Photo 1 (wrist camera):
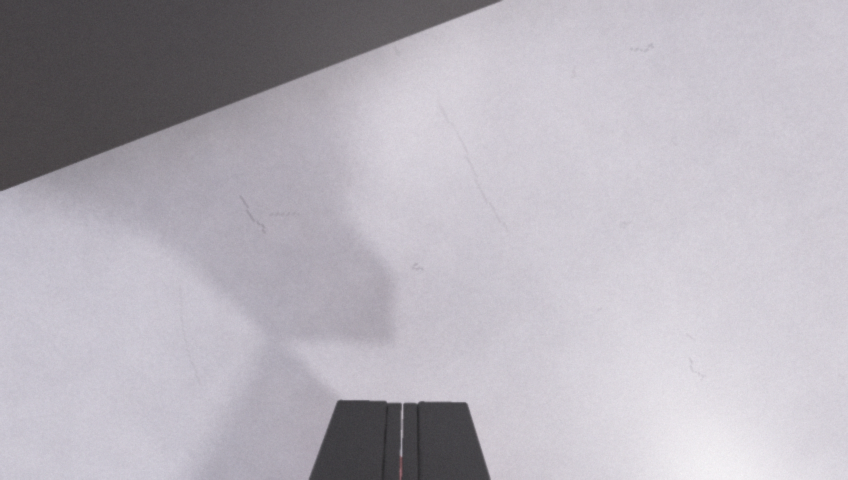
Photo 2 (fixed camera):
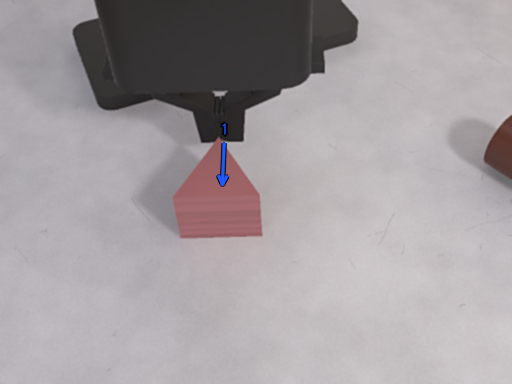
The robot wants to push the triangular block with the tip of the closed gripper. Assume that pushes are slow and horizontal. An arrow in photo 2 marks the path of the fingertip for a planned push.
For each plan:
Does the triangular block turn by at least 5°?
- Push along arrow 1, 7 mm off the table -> No.
